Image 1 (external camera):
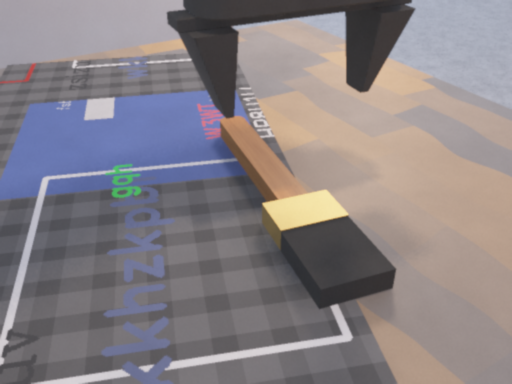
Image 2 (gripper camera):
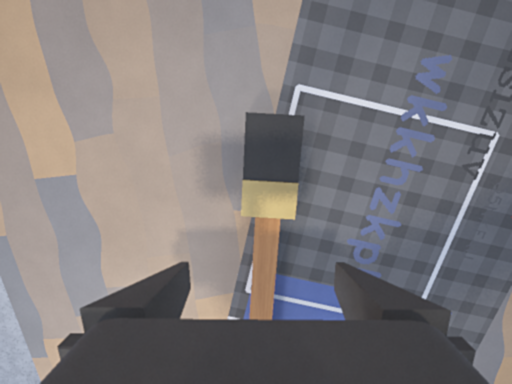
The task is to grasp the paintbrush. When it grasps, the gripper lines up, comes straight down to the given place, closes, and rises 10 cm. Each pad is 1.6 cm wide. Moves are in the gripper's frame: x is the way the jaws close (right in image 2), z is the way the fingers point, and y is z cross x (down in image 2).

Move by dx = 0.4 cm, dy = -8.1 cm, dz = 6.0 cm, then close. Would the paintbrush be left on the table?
No

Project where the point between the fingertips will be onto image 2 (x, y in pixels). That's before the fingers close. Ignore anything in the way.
[266, 121]

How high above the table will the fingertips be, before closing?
0.4 cm
